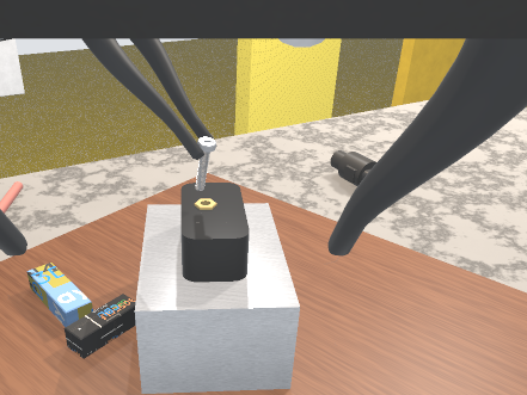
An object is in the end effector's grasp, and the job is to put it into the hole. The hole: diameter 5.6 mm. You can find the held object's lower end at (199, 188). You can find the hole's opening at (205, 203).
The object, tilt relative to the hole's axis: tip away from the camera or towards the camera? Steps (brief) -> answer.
Tip at (199, 188)
20 mm back along its center line: (204, 156)
If it were straight, that would be at (199, 152)
The difference has a component of 2.7 px towards the camera
At about 0.74 px/mm, that's 2.7 / 0.74 = 3.6 mm
Its back end leans asin(3.6 / 20) = 10° that way, so its tip points away from the camera
Answer: Away
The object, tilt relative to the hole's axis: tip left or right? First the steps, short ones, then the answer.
Tip at (199, 188)
20 mm back along its center line: (204, 156)
If it were straight, that would be at (199, 152)
The difference has a component of 5.3 px right
At about 1.97 px/mm, that's 5.3 / 1.97 = 2.7 mm
Its back end leans asin(2.7 / 20) = 8° that way, so its tip points left
Answer: Left
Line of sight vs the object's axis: 54°
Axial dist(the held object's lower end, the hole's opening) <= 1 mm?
No
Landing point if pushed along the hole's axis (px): (199, 203)
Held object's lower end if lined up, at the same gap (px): (205, 187)
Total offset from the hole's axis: 3.4 mm
